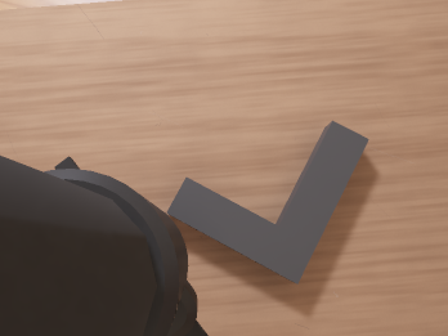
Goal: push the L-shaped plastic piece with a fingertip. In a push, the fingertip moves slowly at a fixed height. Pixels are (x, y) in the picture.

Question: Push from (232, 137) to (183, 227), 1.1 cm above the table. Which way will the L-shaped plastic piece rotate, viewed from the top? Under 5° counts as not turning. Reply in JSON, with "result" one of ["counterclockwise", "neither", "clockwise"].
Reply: {"result": "counterclockwise"}
